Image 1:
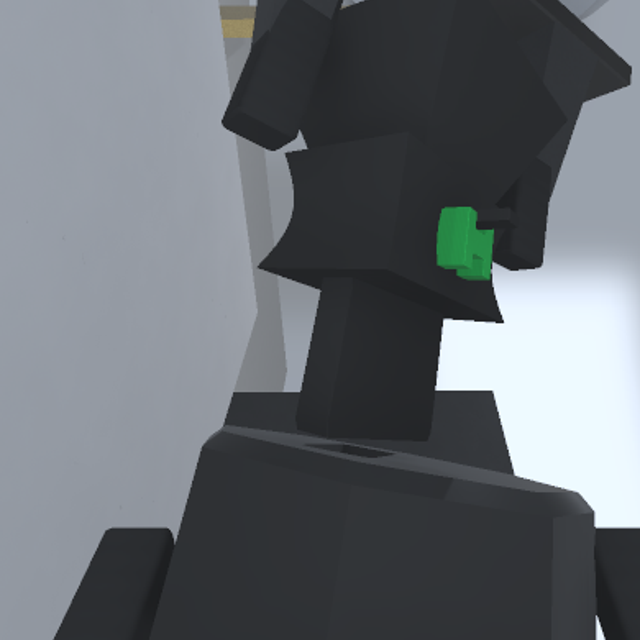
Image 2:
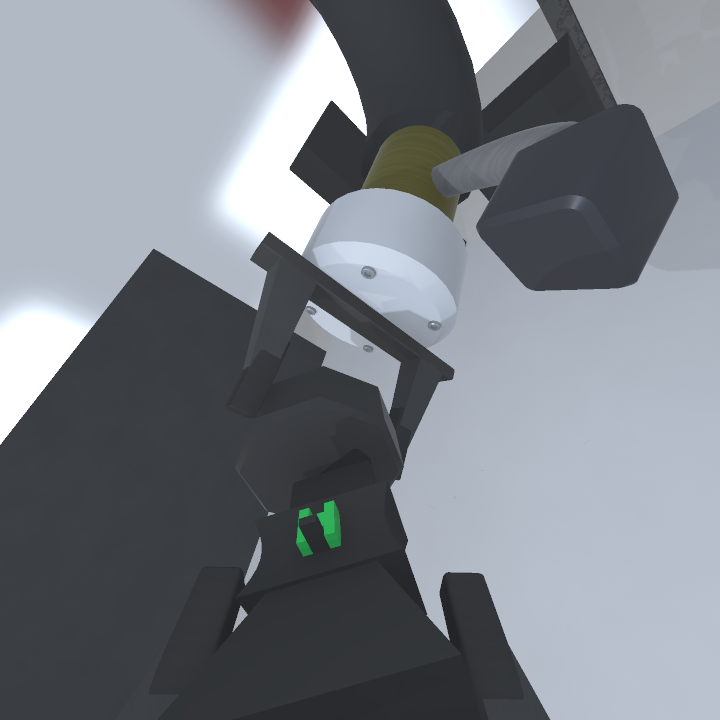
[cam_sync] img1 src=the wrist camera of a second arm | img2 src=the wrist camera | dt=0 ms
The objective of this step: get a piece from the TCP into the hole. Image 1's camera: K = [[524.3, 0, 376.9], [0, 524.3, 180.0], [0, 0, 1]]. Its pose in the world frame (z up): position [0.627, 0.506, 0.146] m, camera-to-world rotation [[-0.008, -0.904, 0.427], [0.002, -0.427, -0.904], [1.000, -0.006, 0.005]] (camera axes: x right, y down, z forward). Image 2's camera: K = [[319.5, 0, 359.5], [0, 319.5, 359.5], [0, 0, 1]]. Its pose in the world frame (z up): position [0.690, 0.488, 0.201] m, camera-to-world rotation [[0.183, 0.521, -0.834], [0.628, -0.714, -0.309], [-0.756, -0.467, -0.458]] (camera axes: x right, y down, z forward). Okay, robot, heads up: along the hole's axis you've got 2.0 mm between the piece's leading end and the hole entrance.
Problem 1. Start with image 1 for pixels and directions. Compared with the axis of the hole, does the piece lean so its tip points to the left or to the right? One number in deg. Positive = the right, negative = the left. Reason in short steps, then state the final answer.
Tip at (368, 436)
50 mm back along its center line: (417, 113)
If it were straight, that would be at (416, 123)
The difference has a component of 0.9 px to the left
At about 5.8 px/mm, that's 0.9 / 5.8 = 0.2 mm
Its back end leans asin(0.2 / 50) = 0° that way
Answer: 0

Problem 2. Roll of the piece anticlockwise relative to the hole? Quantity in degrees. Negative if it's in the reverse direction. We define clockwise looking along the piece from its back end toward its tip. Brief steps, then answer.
Across its tip, its midline runs from (353, 432) to (383, 439)
Matched to the hole, that would run from (350, 432) to (386, 439)
So it's rolled about 26° clockwise
Answer: -26

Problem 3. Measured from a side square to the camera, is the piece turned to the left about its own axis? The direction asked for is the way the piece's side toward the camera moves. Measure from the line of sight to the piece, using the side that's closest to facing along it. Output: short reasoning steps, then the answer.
Across its tip, its midline runs from (353, 432) to (383, 439)
Square to the camera, that would run from (349, 432) to (386, 439)
So it's rolled about 36° to the left
Answer: yes

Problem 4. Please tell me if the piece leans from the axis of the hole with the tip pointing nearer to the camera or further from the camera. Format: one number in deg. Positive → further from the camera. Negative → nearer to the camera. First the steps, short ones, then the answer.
Tip at (368, 436)
50 mm back along its center line: (417, 113)
If it were straight, that would be at (416, 123)
The difference has a component of 10.9 px nearer to the camera
At about 3.12 px/mm, that's 10.9 / 3.12 = 3.5 mm
Its back end leans asin(3.5 / 50) = 4° that way, so its tip points further from the camera
Answer: 4

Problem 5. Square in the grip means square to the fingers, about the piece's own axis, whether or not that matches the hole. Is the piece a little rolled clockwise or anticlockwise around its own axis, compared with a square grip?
anticlockwise

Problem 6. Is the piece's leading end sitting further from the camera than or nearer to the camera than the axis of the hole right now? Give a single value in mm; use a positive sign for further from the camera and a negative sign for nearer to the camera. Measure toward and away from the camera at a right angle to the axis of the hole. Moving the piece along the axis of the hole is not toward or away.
-2.4

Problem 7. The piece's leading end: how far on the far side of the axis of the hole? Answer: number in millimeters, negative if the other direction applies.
-2.4

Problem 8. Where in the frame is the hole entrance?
(355, 450)

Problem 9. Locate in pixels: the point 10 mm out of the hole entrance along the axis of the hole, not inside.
(367, 374)

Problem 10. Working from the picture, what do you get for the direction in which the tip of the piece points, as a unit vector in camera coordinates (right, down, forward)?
[-0.16, 0.92, -0.36]

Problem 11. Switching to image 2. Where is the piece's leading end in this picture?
(333, 477)

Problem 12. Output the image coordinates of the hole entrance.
(333, 478)

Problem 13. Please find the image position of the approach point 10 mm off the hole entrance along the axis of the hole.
(332, 505)

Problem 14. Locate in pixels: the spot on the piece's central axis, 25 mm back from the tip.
(335, 554)

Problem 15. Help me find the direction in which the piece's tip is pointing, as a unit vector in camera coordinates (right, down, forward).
[-0.10, -0.38, 0.92]

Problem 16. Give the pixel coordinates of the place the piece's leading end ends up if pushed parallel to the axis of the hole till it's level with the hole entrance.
(333, 472)

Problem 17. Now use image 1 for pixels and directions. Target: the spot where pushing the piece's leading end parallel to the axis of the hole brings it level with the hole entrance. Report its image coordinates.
(365, 452)

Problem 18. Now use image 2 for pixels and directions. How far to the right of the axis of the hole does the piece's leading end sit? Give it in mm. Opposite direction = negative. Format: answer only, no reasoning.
0.2
